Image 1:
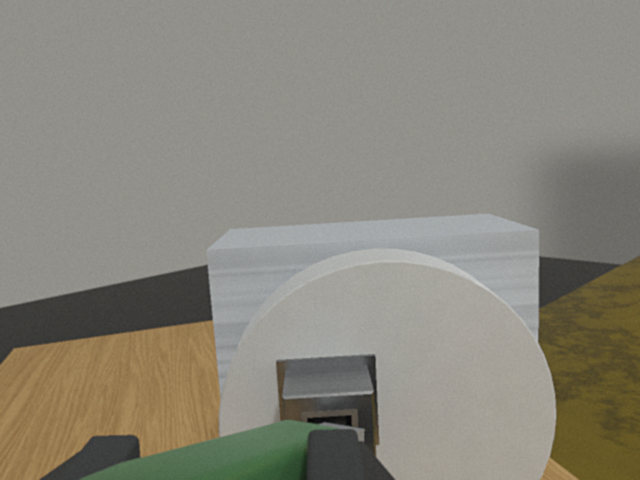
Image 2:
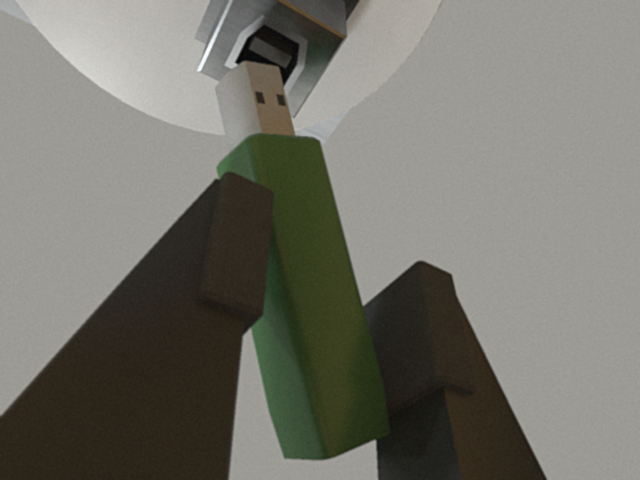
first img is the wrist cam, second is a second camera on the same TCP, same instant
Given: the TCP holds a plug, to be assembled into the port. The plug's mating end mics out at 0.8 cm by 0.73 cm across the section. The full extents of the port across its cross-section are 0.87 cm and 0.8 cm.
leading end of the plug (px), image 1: (343, 446)
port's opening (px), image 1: (330, 435)
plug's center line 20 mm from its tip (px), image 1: (285, 470)
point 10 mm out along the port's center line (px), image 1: (332, 465)
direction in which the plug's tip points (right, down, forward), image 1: [0.48, 0.16, 0.86]
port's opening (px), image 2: (270, 55)
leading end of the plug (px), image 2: (249, 76)
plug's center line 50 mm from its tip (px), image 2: (331, 422)
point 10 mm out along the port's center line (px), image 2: (265, 89)
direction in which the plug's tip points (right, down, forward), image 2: [-0.24, -0.95, 0.19]
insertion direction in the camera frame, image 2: [0.00, -0.73, 0.68]
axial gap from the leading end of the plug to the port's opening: 6.4 mm
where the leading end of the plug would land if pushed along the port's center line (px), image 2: (253, 55)
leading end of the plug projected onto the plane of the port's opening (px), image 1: (341, 428)
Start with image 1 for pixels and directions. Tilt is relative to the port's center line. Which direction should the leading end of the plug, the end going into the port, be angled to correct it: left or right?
left
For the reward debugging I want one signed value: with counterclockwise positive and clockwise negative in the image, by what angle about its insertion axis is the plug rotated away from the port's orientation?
-2.2°
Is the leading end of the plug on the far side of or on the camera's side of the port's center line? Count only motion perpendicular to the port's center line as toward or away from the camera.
camera's side
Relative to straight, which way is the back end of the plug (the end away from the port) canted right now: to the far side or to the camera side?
Camera side
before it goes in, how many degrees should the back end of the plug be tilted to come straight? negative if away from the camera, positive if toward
-22.2°
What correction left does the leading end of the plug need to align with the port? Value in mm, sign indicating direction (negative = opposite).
2.3
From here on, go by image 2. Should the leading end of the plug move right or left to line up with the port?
right
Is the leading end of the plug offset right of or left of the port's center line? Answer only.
left
